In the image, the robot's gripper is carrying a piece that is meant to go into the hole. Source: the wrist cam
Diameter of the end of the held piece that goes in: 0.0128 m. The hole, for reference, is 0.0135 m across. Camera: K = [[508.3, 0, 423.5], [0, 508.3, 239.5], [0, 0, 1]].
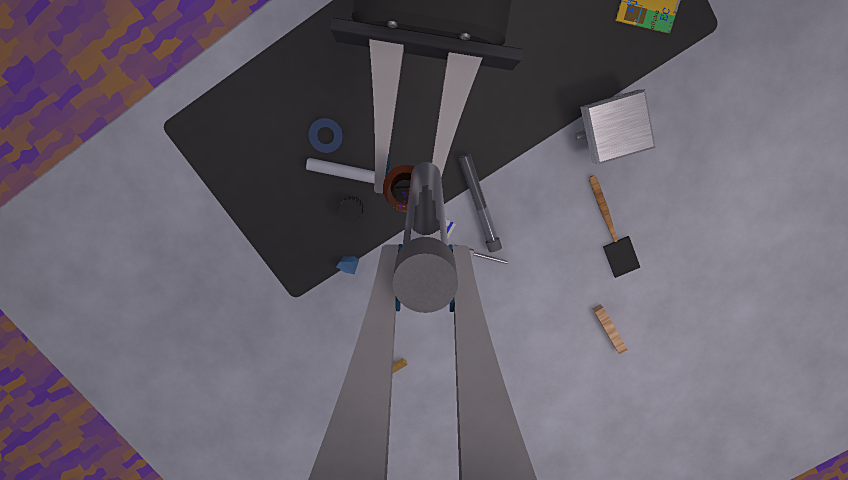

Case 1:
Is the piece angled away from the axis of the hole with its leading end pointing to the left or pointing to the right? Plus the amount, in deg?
3° right
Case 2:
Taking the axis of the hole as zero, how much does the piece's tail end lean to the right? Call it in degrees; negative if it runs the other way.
-3
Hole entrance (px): (405, 187)
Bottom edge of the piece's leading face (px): (426, 189)
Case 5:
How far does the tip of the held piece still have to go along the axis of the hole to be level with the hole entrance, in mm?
Can't tell exactly when looking along the axis: roughly 0 to 6 mm. A side view would settle it.
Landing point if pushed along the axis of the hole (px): (425, 176)
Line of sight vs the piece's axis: 14°
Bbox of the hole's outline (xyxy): [390, 172, 421, 203]
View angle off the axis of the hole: 3°
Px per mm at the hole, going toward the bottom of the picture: 2.3
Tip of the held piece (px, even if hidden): (426, 176)
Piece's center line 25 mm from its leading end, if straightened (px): (429, 171)
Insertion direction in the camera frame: [-0.04, -0.05, 1.00]
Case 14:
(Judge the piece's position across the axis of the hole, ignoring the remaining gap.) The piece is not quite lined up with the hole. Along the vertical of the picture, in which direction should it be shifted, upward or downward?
Downward
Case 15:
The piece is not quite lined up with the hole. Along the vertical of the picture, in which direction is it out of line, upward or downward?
Upward
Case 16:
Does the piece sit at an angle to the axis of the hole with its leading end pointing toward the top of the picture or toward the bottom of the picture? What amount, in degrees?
18° up
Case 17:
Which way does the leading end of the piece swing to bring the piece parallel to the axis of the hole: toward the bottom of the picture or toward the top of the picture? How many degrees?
18° down
